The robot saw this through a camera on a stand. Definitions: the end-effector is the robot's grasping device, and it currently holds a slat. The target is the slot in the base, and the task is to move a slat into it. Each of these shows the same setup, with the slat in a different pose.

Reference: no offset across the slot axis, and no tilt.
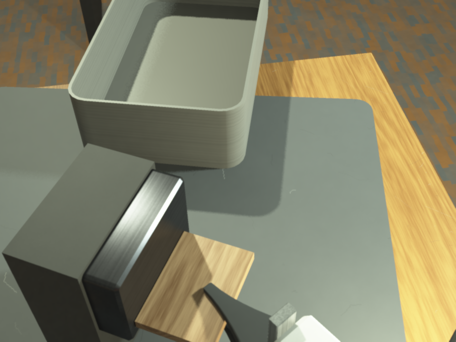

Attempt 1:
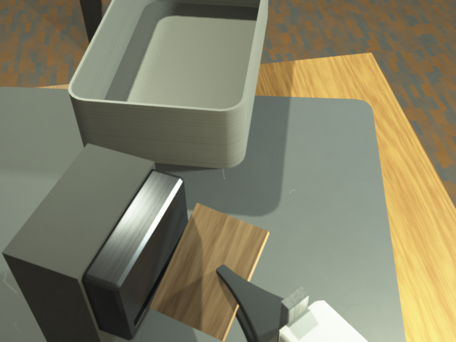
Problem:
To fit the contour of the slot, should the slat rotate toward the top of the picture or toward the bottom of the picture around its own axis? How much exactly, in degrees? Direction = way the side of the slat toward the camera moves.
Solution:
26.5° up
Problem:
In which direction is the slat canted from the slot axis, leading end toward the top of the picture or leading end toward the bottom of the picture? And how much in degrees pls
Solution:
5.0° up
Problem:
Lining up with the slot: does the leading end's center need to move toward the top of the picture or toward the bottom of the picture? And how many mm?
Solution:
14.0 mm down
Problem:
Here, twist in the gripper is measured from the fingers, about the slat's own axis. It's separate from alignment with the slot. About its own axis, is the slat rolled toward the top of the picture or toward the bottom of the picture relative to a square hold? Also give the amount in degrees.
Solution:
26.4° down
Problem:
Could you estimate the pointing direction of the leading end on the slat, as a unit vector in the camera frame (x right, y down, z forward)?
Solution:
[-0.90, -0.34, 0.26]

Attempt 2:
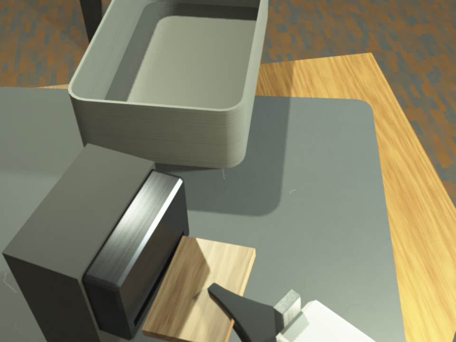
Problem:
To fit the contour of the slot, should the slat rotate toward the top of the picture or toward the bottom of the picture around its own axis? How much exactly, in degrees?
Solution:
0.0°
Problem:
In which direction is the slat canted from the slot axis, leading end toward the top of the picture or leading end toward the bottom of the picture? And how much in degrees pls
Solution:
6.5° down
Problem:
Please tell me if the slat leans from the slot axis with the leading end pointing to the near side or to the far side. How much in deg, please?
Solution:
2.4° to the far side
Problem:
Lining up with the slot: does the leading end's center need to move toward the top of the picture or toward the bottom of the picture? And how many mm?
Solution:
2.9 mm up
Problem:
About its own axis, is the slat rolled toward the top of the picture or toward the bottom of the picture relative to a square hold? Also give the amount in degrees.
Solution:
0.0°
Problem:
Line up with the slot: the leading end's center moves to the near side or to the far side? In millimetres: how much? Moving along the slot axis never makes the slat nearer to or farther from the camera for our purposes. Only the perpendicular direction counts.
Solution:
1.7 mm to the far side
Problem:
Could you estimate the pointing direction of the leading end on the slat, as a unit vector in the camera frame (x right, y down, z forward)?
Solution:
[-0.95, -0.13, 0.27]

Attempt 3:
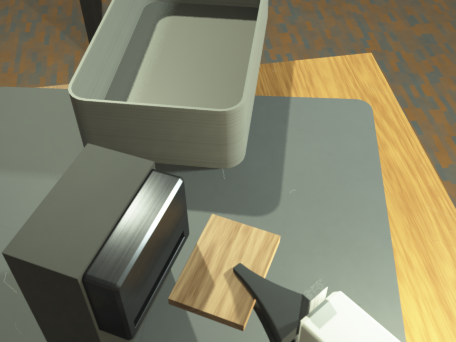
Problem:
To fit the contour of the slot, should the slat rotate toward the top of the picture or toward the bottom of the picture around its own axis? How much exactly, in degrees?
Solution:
0.0°
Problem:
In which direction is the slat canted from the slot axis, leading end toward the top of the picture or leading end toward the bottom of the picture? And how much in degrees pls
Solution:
1.2° up
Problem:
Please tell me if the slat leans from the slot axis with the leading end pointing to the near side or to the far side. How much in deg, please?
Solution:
1.9° to the near side
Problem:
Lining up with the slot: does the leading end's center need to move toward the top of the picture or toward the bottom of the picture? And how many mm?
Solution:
16.4 mm down
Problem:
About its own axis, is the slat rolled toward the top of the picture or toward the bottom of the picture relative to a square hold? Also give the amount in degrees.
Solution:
0.0°
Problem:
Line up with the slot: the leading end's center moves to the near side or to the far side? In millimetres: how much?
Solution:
12.9 mm to the near side
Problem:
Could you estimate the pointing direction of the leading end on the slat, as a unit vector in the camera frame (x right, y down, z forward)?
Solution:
[-0.93, -0.28, 0.23]

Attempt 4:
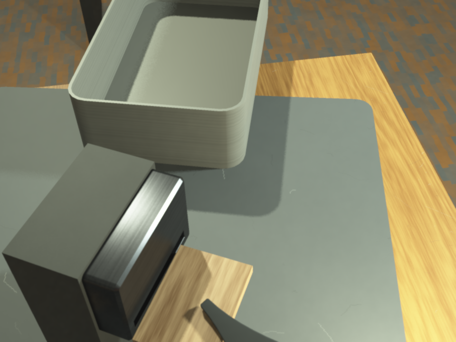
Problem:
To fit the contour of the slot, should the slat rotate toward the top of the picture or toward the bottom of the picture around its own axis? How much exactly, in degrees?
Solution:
0.5° down
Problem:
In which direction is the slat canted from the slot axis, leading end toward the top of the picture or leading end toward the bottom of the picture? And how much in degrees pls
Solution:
1.1° down
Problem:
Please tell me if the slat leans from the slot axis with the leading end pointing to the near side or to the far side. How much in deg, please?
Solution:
0.8° to the near side
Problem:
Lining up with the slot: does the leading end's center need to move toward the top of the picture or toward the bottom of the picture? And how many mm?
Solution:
8.8 mm up
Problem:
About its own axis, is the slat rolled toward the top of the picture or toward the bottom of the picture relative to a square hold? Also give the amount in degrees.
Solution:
14.0° up
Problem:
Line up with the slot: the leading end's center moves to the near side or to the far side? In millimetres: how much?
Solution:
5.2 mm to the far side
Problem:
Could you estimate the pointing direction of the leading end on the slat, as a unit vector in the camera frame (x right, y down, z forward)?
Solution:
[-0.94, -0.24, 0.24]

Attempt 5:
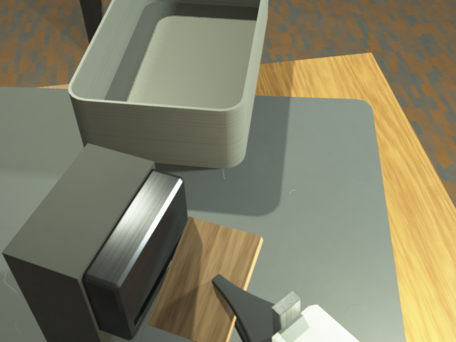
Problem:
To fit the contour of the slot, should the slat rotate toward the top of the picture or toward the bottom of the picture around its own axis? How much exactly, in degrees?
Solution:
21.3° up
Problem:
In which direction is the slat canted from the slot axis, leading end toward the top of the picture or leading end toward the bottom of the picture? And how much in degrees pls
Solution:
0.6° down
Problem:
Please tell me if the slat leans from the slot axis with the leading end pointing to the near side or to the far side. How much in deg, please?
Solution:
4.2° to the far side
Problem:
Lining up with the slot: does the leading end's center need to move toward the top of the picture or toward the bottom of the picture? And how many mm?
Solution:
5.2 mm down
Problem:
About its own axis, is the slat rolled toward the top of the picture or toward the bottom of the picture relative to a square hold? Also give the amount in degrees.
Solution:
21.3° down
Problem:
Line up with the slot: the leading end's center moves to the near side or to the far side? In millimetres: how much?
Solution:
3.4 mm to the far side
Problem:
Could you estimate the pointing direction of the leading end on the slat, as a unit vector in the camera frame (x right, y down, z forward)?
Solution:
[-0.92, -0.22, 0.32]

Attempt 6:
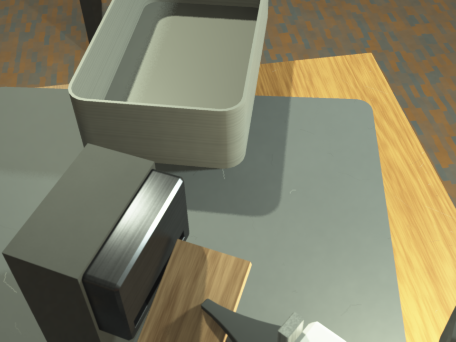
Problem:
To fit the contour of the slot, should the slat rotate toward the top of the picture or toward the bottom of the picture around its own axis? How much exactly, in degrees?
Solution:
21.0° up
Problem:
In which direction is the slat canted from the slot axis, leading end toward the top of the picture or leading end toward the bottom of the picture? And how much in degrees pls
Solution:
0.0°
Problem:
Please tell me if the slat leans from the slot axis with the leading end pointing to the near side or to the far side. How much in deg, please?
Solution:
0.0°
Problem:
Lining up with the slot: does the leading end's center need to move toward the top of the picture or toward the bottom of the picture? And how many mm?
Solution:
9.4 mm up
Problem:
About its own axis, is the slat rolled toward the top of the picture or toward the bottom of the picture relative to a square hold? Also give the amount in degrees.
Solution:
20.9° down
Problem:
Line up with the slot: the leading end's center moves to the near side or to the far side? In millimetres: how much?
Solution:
2.1 mm to the far side
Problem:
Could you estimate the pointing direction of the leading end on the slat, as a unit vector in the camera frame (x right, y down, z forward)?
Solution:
[-0.93, -0.25, 0.26]

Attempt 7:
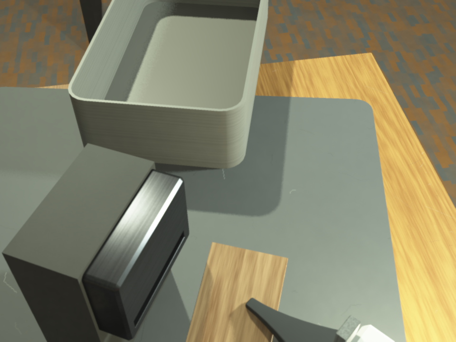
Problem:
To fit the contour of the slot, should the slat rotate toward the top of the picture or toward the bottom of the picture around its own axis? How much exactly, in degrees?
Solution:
13.6° up
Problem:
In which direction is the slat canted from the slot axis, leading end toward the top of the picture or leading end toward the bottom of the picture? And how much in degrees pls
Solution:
5.7° down
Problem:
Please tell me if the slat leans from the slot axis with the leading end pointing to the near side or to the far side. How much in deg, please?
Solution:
6.4° to the near side
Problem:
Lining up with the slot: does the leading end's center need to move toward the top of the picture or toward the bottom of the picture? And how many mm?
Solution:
3.9 mm up
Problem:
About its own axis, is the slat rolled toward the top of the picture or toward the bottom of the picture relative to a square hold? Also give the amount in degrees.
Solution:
13.6° down
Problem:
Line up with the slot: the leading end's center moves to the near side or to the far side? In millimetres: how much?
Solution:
1.6 mm to the near side
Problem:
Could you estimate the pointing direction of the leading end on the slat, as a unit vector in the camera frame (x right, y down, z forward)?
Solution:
[-0.97, -0.19, 0.13]
